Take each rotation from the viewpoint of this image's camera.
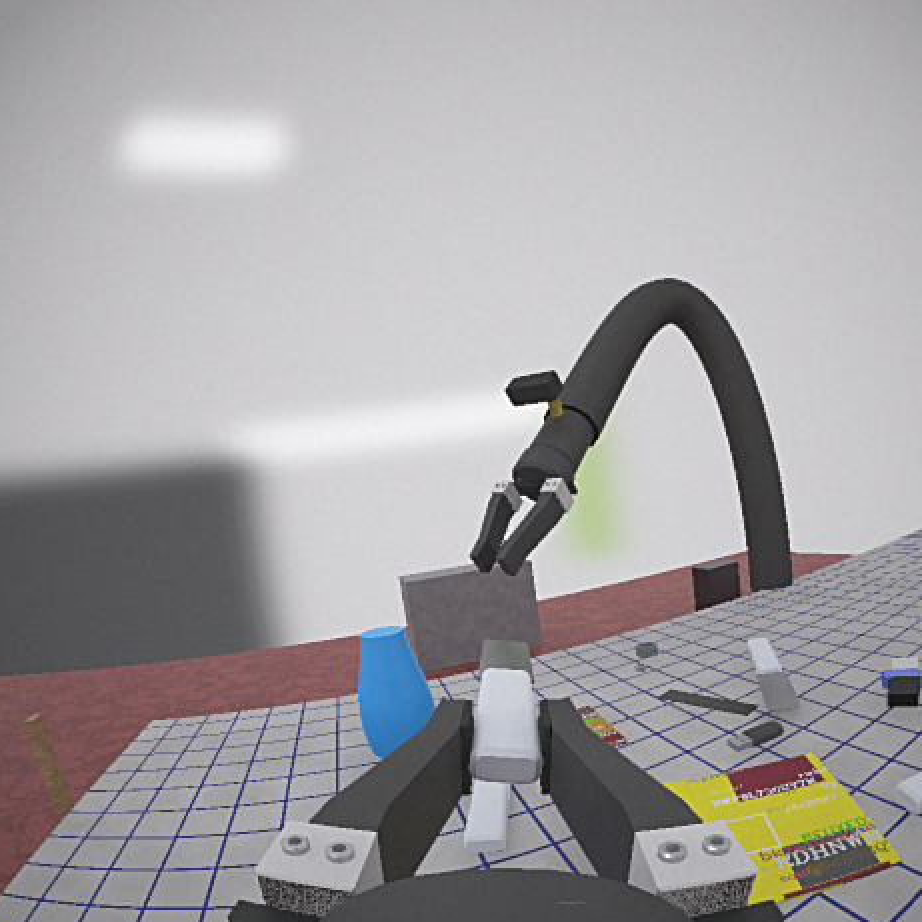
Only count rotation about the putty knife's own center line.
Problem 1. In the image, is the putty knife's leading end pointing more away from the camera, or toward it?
away

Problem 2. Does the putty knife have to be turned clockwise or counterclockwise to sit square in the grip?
counterclockwise

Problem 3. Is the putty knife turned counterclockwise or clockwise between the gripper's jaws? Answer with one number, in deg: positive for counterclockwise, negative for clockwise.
-4
